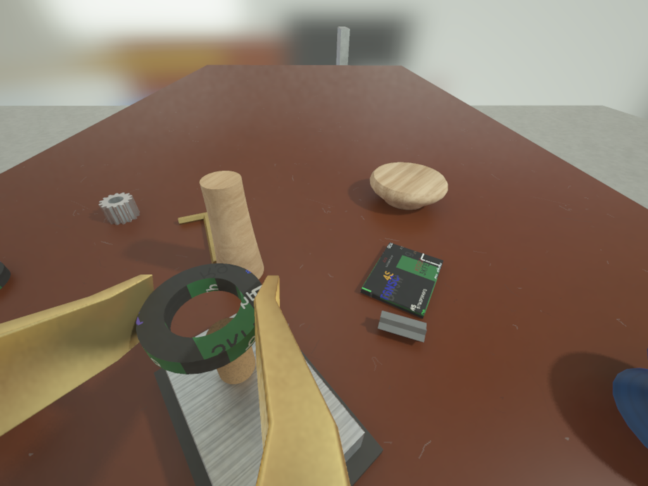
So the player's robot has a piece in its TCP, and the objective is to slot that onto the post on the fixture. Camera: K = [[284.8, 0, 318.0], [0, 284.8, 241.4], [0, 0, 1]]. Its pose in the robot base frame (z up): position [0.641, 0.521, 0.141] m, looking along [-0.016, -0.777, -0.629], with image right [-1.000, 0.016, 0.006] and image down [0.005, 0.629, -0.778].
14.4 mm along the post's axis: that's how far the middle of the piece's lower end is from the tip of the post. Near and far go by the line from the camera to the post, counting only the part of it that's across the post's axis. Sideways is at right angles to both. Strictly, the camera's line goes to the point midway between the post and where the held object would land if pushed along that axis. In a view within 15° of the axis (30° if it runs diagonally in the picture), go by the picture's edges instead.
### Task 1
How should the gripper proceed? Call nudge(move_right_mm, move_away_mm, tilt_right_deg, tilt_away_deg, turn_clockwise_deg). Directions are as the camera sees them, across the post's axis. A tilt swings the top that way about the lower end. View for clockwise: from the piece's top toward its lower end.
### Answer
nudge(4.1, -0.3, 0, 0, 0)
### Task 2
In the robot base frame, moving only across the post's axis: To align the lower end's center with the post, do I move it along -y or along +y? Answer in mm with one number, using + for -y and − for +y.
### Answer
+1.7
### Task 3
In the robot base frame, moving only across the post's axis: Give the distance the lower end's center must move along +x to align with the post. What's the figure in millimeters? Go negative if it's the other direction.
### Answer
-3.7
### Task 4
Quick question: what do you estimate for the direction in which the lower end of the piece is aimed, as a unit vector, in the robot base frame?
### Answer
[0.01, 0.00, -1.00]
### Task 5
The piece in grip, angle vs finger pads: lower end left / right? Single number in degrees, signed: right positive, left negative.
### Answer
0
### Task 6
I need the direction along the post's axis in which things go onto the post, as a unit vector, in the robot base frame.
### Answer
[0.00, 0.00, -1.00]
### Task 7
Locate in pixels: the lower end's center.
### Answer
[208, 317]
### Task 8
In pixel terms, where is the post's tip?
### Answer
[226, 334]
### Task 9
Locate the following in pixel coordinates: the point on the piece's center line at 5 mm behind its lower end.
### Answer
[205, 309]
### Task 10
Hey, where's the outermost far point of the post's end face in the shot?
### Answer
[220, 319]
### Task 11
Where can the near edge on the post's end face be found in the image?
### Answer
[232, 351]
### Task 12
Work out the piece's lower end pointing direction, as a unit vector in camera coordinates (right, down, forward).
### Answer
[-0.01, 0.78, 0.63]
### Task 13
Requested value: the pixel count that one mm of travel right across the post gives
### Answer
2.6
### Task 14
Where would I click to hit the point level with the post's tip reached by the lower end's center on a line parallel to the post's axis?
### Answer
[216, 338]
